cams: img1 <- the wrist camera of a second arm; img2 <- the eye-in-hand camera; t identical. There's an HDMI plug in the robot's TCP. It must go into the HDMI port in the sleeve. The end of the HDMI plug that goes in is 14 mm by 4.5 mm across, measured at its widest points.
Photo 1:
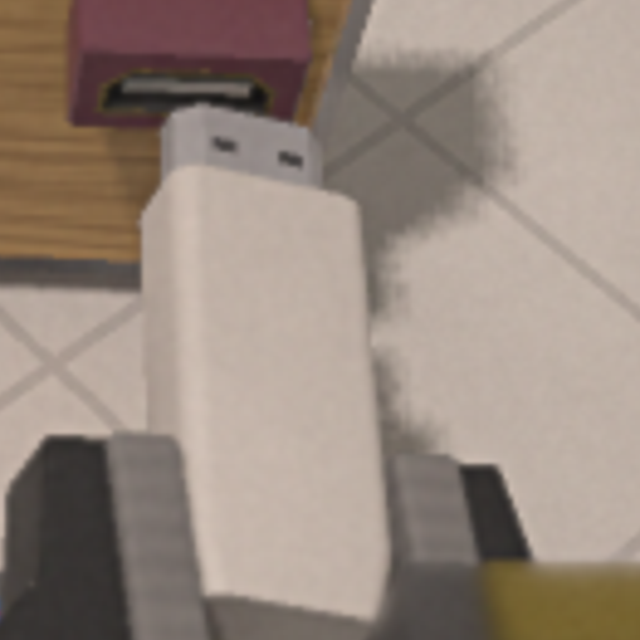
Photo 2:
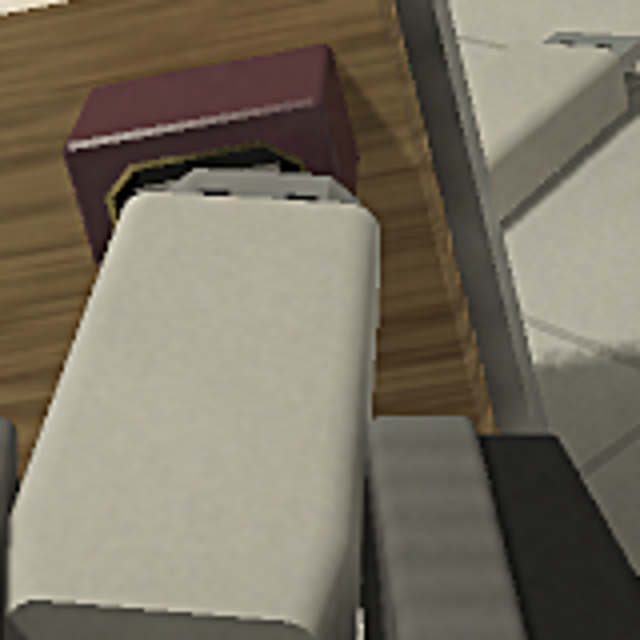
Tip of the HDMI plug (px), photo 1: (244, 130)
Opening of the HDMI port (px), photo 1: (187, 94)
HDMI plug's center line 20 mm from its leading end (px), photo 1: (255, 315)
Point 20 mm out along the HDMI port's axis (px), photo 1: (195, 275)
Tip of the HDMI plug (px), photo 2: (262, 199)
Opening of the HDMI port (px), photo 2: (206, 188)
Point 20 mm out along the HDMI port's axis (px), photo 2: (168, 326)
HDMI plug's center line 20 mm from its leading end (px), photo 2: (232, 344)
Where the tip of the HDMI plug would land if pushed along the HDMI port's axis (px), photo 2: (267, 174)
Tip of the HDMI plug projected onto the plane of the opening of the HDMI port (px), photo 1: (241, 94)
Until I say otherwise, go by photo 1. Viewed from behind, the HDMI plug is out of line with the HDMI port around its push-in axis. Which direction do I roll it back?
Counterclockwise
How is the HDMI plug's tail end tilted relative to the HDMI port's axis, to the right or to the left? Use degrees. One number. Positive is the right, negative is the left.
0
